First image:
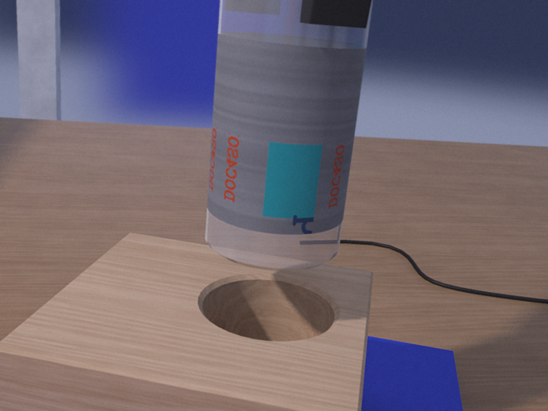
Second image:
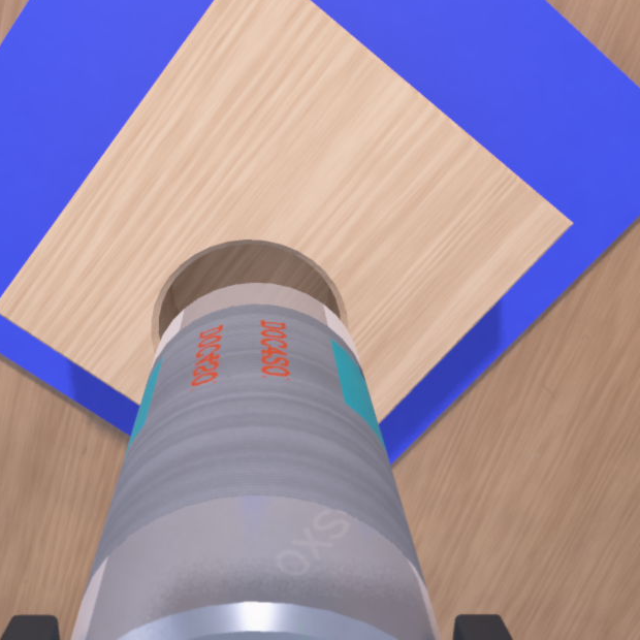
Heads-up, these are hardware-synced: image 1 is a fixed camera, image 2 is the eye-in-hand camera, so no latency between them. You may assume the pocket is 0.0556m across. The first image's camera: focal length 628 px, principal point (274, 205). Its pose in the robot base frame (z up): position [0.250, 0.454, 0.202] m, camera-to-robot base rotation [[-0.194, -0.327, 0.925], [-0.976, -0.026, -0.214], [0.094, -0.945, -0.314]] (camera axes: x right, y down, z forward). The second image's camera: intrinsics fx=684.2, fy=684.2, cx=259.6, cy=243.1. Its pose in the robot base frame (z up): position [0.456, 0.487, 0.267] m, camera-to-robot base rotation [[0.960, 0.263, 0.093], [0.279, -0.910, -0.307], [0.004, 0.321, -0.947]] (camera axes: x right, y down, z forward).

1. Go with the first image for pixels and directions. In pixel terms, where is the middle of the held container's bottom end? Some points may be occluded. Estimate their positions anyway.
(271, 244)

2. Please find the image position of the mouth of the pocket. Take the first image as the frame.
(269, 303)

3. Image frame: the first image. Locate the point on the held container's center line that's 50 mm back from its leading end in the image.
(283, 124)

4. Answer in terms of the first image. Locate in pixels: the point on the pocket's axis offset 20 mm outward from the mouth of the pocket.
(273, 260)

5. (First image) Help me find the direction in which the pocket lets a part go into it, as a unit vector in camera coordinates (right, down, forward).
[-0.09, 0.94, 0.31]

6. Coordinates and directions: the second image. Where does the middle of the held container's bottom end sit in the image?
(256, 375)

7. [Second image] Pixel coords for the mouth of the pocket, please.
(249, 333)

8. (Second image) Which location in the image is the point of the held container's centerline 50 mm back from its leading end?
(256, 503)

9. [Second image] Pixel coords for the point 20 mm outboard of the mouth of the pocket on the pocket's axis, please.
(249, 365)

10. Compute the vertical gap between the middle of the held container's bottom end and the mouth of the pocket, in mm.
25.9 mm

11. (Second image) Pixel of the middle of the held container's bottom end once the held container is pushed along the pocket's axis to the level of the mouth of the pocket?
(256, 331)

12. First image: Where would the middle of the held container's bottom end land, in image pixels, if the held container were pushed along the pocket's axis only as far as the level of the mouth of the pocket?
(266, 301)

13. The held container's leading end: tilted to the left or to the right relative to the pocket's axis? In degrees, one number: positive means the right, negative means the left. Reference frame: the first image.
0.0

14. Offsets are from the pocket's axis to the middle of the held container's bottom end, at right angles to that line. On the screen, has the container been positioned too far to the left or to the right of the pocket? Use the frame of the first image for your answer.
It has been positioned too far to the left.

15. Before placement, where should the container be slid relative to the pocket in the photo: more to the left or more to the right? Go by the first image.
It should be slid more to the right.

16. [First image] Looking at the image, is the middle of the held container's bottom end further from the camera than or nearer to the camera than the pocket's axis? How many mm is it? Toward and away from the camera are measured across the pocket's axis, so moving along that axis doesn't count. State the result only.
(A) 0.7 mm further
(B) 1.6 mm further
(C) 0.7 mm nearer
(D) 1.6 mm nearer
B
